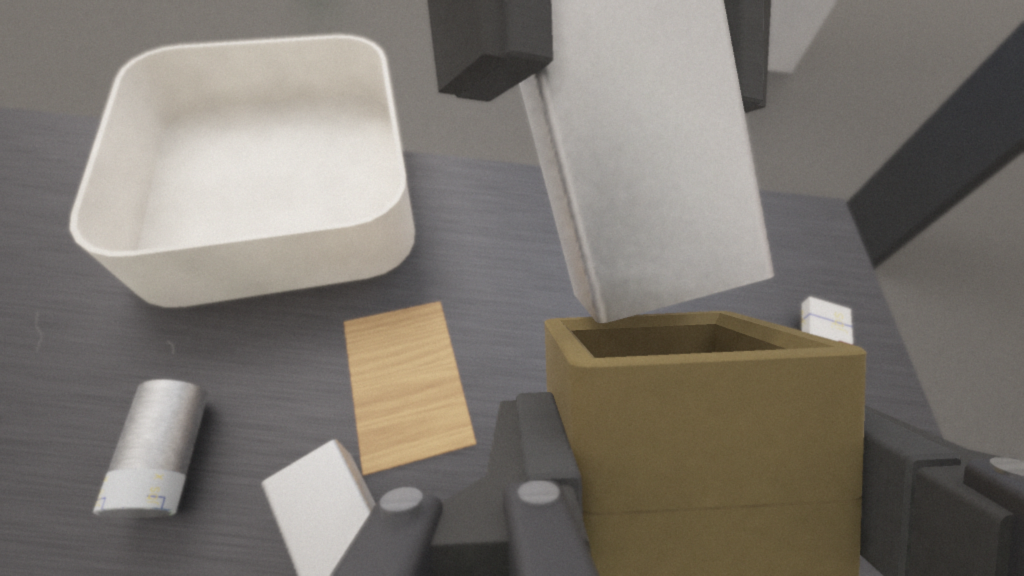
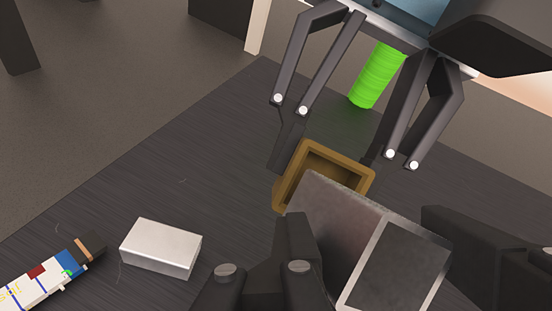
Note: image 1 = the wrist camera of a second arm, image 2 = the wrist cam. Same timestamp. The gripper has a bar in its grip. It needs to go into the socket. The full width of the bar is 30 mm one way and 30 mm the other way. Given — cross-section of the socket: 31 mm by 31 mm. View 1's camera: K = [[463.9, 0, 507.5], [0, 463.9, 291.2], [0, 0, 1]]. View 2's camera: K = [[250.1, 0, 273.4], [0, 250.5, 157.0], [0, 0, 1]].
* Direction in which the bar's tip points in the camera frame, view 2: [-0.24, -0.16, 0.96]
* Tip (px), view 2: (318, 207)
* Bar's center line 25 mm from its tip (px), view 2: (344, 229)
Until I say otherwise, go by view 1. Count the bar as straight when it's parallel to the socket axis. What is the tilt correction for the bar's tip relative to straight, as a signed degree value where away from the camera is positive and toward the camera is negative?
-8°
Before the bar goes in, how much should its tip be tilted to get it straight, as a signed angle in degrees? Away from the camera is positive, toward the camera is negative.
-8°
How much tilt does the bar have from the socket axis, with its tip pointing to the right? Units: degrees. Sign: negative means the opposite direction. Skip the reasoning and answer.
11
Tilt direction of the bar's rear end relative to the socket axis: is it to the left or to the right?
Left
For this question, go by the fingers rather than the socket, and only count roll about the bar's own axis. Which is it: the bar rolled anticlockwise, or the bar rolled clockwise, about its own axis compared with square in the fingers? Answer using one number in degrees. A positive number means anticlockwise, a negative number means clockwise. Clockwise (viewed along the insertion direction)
-31
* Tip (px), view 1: (658, 285)
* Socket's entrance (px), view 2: (323, 190)
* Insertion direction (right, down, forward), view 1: [0.04, 0.99, 0.09]
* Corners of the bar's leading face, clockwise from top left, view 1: (572, 292), (702, 257), (780, 275), (598, 324)
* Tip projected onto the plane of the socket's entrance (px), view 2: (315, 202)
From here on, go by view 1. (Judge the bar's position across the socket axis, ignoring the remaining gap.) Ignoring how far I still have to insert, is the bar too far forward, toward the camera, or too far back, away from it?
It's too far back.
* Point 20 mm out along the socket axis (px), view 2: (332, 202)
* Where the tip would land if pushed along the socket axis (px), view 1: (659, 324)
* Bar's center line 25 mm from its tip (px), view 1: (629, 156)
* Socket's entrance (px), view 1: (669, 330)
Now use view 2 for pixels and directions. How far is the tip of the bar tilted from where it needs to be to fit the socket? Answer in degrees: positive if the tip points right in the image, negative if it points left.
-14°
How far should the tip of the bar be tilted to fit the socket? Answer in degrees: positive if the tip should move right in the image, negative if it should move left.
+14°
